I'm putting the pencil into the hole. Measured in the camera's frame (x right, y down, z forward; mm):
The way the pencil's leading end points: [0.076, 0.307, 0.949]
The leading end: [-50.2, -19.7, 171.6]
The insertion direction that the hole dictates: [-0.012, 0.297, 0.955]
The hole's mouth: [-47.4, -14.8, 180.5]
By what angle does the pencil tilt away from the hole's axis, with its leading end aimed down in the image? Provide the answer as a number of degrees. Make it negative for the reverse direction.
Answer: +1
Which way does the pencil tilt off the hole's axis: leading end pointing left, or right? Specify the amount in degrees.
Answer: right, 5°
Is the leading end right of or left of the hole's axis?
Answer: left
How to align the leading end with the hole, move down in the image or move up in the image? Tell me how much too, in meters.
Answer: down, 0.002 m
